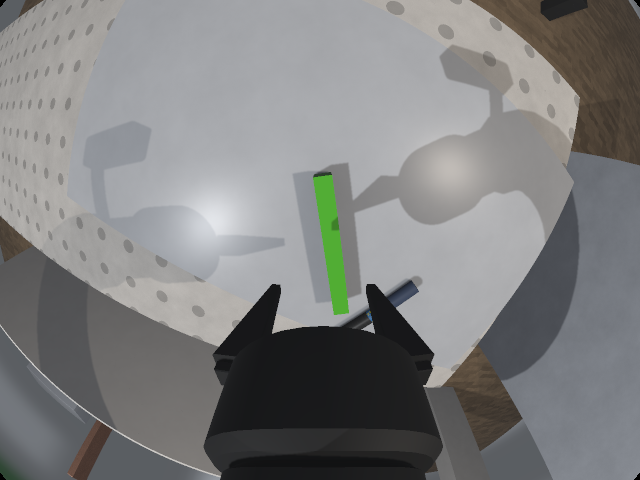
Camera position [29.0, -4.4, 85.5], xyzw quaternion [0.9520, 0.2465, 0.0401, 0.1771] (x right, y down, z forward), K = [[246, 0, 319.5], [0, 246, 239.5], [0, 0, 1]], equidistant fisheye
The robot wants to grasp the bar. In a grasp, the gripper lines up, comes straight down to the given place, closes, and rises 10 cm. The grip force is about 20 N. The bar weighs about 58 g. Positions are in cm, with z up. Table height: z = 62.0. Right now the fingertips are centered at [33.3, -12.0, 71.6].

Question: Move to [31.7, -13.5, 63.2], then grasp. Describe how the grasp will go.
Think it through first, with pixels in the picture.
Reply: Open fingertips: [272, 247] and [330, 247]
Their height above the table: 1.2 cm
Way in: a finger hits the bar at [330, 256].
Answer: A finger hits the bar on the way in.
